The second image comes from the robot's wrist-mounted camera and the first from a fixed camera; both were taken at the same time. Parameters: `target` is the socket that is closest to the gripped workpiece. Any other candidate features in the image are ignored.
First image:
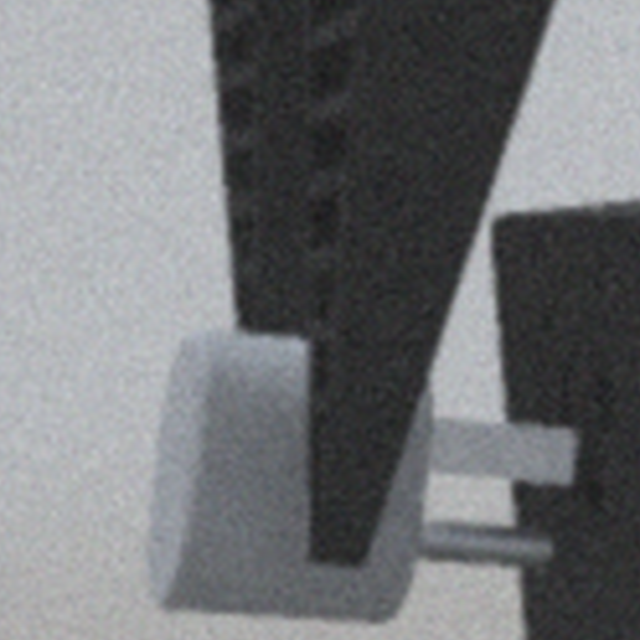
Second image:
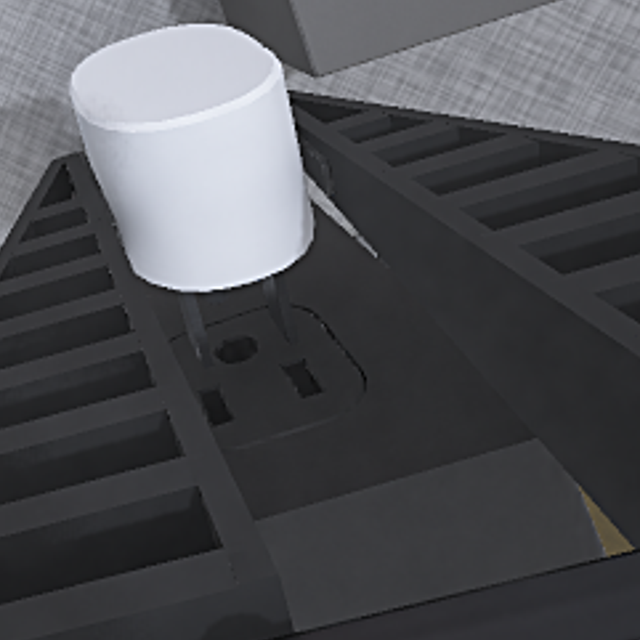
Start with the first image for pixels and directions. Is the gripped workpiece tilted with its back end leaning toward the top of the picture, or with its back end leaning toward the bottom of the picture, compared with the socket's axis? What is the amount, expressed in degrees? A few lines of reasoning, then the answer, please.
Tip at (555, 499)
30 mm back along its center line: (301, 478)
If it were straight, that would be at (306, 538)
The difference has a component of 59.5 px toward the top of the picture
At about 8.82 px/mm, that's 59.5 / 8.82 = 6.7 mm
Its back end leans asin(6.7 / 30) = 13° that way, so its tip points toward the bottom of the picture
Answer: 13 deg up
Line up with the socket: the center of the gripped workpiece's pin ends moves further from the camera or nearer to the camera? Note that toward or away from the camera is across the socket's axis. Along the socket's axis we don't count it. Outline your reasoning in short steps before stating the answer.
The first image: tip at (555, 499), socket at (587, 437)
The second image: tip at (229, 319), socket at (247, 370)
Let g be the gap along the axis, d the offset away from the first image's camera, and s the offset downward in the first image
s ≈ 6.7 mm
In the first image it looks 4.6 mm out along the axis: 0.93 g + 0.36 d = 4.6
In the second image it looks 0.6 mm across the axis (right is positive): 0.98 d - 0.19 s = 0.6
Solving: g = 4.2 mm, d = 1.9 mm
Answer: Nearer
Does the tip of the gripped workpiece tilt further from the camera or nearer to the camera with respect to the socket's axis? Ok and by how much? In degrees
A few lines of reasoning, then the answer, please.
If it were straight, the gripped workpiece would be seen about 70° from end-on
It's seen about 74° from end-on
Its back end leans 74 - 70 = 4° further from the camera, so its tip points nearer to the camera
Answer: 4 deg nearer
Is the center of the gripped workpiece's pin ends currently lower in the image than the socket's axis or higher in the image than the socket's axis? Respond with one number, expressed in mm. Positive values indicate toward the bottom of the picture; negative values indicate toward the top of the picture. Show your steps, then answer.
Tip at (555, 499), socket at (587, 437)
Gap along the axis ≈ 4.2 mm
Pushed straight in, it lands at (589, 494)
Its miss has a component of 56.7 px toward the bottom of the picture
Scale that way ≈ 8.45 px/mm
Offset = 56.7 / 8.45 = 6.7 mm
Answer: 6.7
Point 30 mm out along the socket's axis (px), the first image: (340, 473)
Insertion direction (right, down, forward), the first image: [0.86, -0.09, 0.50]
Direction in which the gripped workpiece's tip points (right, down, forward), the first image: [0.90, 0.13, 0.41]
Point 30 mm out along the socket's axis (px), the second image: (170, 187)
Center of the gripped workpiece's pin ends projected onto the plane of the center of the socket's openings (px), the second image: (240, 343)
